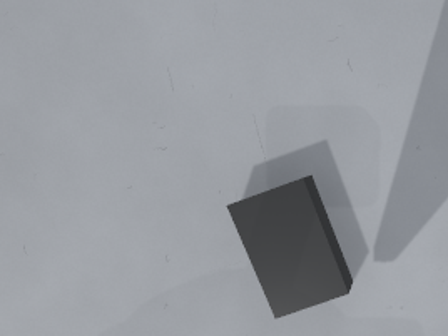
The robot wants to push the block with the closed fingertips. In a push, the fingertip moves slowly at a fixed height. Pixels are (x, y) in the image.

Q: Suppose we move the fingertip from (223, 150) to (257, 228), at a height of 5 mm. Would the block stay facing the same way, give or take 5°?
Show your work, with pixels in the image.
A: In the image, it goes mostly down.
The center of mass is at (293, 245).
The push's line passes left of the center of mass.
Pushing down, left of the center of mass, turns it counterclockwise.
Answer: No
